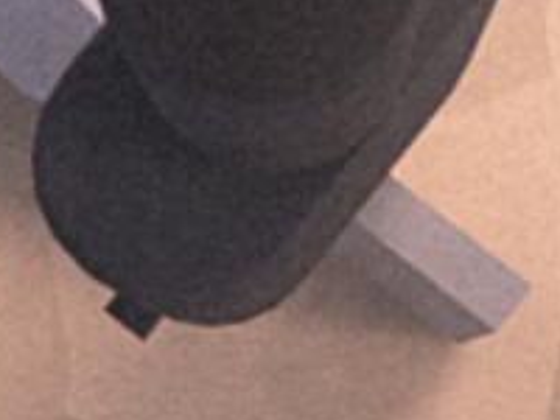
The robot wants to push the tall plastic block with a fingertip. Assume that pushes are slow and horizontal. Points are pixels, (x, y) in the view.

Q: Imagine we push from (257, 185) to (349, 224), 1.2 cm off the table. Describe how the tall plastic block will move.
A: It slides along with almost no turn.
